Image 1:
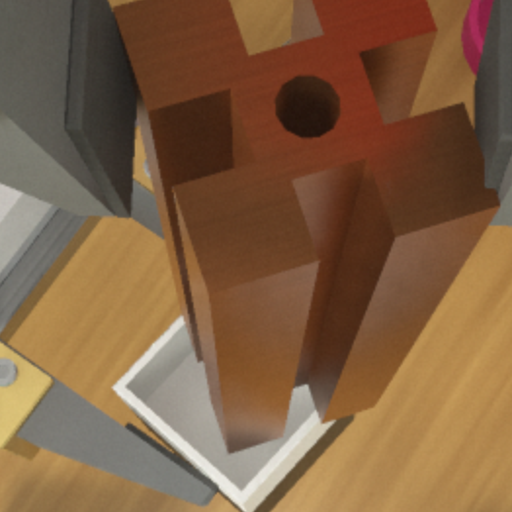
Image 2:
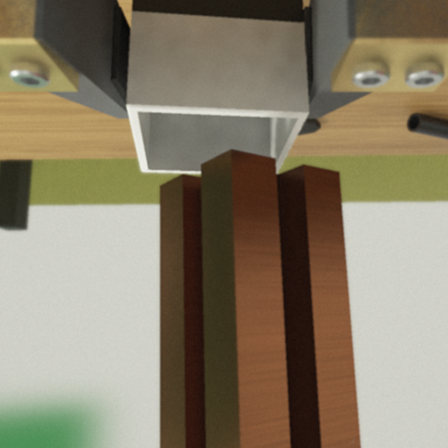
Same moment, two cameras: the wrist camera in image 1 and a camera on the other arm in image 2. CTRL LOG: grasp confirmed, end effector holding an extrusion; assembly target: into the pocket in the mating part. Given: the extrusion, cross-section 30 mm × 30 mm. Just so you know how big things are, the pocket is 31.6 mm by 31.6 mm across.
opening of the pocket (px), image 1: (236, 380)
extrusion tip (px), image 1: (277, 358)
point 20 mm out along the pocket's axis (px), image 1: (228, 356)
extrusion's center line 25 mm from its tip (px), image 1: (281, 326)
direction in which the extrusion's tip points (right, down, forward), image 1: [-0.10, 0.13, 0.99]
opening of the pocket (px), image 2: (214, 147)
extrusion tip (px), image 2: (247, 178)
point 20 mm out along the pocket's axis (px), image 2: (214, 233)
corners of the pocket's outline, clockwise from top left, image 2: (136, 111), (298, 118), (271, 173), (148, 170)
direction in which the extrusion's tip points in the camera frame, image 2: [-0.04, -0.98, 0.20]
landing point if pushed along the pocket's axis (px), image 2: (246, 155)
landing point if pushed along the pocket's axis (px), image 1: (278, 365)
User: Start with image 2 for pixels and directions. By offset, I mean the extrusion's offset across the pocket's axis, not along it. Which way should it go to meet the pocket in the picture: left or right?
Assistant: Left
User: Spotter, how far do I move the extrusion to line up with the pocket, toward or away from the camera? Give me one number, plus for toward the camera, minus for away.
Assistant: +4.9 mm
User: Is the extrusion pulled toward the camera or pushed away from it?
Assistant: pushed
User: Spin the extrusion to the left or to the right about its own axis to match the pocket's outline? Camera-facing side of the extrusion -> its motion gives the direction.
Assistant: left
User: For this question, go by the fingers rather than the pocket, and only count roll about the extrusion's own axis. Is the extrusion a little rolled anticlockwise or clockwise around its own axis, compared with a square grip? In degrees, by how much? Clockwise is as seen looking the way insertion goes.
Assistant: anticlockwise, 20°
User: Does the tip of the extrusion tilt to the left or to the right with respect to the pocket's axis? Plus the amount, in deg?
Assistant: left, 1°
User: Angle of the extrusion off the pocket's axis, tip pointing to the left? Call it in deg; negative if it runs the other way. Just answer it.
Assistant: +1
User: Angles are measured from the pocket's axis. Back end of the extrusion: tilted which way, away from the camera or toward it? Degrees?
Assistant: Away from the camera, 4°
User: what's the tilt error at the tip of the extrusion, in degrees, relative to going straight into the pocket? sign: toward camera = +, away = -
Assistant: +4°
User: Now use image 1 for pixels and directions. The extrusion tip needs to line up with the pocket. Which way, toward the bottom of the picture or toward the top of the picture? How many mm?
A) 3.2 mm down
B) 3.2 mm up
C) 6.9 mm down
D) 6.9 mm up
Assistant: A
